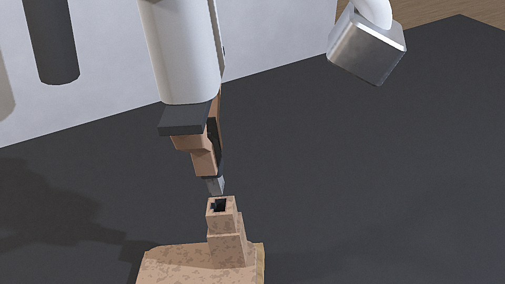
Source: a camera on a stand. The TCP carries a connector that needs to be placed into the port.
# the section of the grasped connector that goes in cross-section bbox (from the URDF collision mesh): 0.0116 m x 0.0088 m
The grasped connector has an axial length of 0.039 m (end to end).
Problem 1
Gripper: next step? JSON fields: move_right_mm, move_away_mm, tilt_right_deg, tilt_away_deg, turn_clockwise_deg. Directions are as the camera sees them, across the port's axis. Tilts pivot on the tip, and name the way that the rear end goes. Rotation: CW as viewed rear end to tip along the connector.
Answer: {"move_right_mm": -1.3, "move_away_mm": -7.0, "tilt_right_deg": 4, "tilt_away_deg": 2, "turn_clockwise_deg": -2}

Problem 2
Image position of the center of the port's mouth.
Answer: [219, 205]

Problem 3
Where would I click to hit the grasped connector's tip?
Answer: [218, 189]

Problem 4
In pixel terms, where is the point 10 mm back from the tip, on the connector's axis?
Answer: [214, 177]

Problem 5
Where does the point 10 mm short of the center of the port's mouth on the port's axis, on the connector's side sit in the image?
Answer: [217, 192]

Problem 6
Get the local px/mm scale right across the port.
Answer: 1.6

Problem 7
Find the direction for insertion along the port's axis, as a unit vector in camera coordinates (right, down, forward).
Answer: [0.14, 0.82, 0.55]

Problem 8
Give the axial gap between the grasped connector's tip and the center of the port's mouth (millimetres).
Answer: 6.8 mm

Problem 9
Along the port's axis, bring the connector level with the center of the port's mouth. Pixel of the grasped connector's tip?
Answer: [220, 197]
